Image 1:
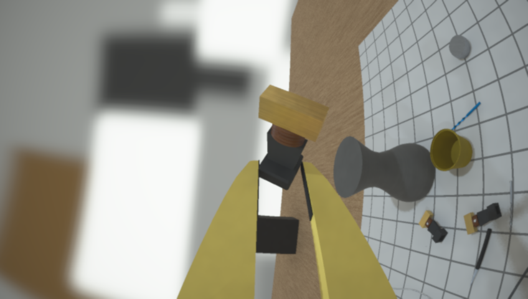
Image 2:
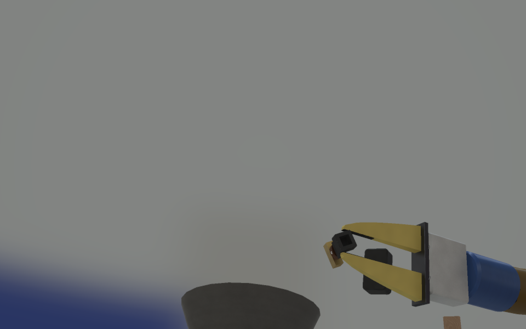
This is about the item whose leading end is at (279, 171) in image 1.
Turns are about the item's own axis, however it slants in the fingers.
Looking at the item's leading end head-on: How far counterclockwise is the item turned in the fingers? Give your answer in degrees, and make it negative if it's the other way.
27

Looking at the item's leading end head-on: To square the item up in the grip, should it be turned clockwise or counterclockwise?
Clockwise

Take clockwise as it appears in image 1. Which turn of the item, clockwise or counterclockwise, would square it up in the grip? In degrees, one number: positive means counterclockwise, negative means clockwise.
27
